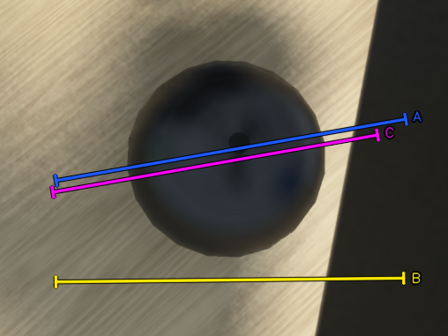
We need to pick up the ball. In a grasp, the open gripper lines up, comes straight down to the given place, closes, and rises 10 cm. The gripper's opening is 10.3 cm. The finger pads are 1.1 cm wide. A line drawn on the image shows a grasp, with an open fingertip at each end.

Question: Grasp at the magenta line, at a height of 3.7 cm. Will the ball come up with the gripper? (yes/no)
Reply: yes
